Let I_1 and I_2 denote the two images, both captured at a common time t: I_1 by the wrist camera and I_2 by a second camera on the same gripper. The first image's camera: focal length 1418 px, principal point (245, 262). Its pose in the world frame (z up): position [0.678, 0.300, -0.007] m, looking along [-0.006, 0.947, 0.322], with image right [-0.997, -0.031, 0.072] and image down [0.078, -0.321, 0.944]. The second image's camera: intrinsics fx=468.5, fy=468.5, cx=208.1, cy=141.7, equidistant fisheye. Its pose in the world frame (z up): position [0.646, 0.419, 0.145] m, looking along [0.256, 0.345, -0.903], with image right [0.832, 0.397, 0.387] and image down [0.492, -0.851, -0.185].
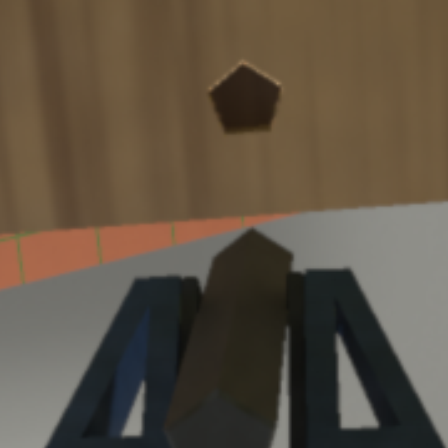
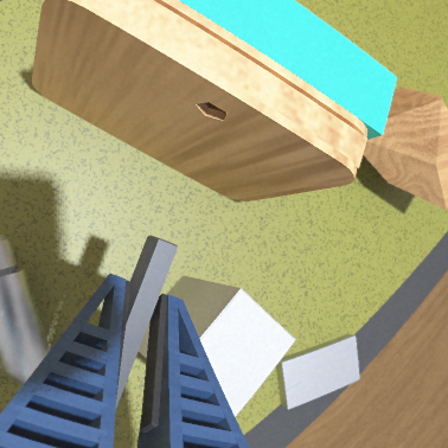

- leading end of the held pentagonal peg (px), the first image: (254, 266)
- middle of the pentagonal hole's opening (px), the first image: (245, 101)
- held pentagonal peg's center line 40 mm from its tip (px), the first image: (225, 424)
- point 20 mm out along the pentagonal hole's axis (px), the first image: (248, 140)
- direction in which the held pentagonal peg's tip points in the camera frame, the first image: [0.06, -0.28, 0.96]
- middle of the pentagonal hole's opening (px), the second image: (212, 111)
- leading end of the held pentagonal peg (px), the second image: (164, 240)
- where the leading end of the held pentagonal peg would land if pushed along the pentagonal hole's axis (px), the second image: (225, 104)
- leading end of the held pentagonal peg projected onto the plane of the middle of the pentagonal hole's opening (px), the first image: (248, 166)
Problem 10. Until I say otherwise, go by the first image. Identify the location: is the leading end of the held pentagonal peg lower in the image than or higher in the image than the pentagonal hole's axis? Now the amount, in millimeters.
lower, 8.2 mm
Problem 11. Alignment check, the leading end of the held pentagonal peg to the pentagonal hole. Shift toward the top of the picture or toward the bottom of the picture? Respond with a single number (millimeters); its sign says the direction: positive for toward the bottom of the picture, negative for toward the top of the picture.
-8.2
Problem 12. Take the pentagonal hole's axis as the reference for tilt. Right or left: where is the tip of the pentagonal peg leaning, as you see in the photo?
right
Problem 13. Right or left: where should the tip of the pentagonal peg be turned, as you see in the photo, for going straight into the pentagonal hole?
left
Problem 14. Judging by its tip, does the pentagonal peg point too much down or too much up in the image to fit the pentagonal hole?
down
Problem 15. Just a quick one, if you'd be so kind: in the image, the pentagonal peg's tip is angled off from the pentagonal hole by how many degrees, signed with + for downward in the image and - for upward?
+2.6°
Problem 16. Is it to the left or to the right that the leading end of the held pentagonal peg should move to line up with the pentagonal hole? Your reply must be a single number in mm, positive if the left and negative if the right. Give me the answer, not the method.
0.3
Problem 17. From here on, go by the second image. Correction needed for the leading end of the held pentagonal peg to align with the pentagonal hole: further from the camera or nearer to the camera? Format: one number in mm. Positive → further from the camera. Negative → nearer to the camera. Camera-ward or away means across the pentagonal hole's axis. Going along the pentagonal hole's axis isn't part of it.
7.8
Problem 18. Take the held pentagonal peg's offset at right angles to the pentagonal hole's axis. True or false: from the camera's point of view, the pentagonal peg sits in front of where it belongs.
True
